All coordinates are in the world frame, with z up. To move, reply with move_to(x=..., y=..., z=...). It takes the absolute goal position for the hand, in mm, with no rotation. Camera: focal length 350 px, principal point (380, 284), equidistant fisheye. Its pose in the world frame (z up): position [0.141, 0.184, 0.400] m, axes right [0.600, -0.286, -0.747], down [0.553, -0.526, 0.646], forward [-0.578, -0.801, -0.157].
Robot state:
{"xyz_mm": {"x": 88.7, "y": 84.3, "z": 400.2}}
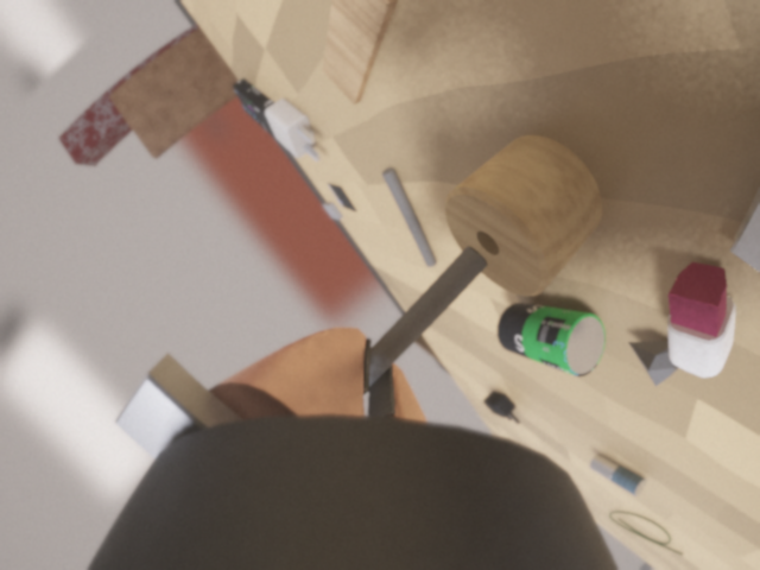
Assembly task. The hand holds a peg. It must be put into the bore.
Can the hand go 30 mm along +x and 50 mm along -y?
move_to(x=118.7, y=34.3, z=400.2)
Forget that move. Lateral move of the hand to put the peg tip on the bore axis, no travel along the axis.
move_to(x=88.5, y=84.9, z=400.2)
